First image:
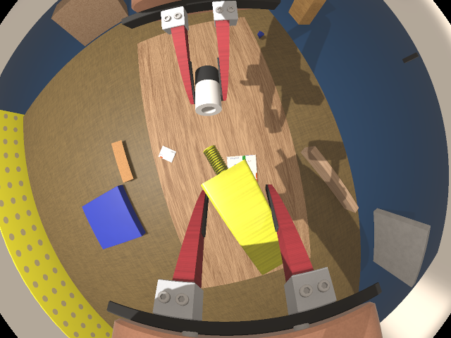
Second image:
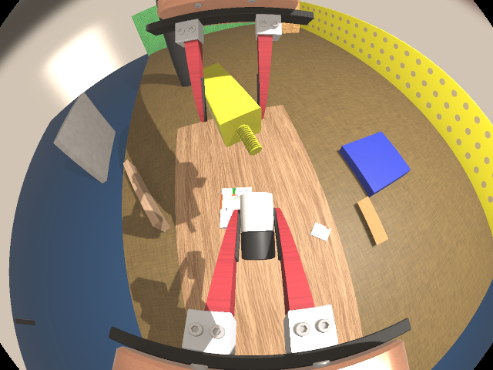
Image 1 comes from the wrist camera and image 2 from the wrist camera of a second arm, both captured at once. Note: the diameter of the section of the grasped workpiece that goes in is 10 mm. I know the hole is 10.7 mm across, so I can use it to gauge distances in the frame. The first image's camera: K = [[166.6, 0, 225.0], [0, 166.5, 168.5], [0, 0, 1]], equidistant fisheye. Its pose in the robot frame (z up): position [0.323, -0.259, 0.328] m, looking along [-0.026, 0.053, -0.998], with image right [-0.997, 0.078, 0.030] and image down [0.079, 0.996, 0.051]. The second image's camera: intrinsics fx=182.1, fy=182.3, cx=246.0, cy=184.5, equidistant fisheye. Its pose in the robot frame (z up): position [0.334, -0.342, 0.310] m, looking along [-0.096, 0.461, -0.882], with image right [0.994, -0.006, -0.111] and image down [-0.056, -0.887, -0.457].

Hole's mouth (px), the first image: [208, 110]
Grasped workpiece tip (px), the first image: [209, 148]
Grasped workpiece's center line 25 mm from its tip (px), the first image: [227, 180]
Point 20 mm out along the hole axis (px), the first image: [210, 134]
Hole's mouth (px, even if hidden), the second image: [256, 196]
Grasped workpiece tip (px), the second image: [256, 151]
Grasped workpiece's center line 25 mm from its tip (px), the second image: [239, 124]
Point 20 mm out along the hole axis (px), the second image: [254, 165]
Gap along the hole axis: 30 mm
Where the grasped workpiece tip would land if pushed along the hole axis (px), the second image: [258, 195]
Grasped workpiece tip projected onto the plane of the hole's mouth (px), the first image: [206, 110]

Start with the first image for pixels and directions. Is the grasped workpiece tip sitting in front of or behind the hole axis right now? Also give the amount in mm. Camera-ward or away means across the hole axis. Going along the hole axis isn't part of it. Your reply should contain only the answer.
0 mm

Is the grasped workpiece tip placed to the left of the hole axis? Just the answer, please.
Yes

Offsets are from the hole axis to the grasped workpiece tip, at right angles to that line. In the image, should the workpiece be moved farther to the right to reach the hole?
Yes

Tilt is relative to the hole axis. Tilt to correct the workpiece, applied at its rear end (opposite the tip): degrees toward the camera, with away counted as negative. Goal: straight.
-3°

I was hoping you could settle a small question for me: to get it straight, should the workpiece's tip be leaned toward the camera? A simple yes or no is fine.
Yes

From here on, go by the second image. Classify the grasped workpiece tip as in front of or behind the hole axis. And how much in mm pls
0 mm
